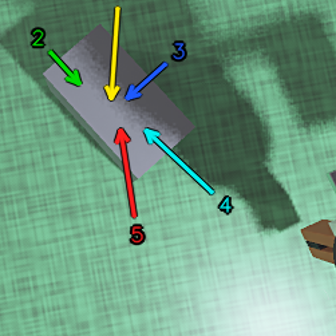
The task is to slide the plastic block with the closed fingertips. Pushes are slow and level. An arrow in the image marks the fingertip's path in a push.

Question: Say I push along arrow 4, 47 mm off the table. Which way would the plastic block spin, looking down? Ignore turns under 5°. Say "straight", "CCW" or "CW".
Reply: straight
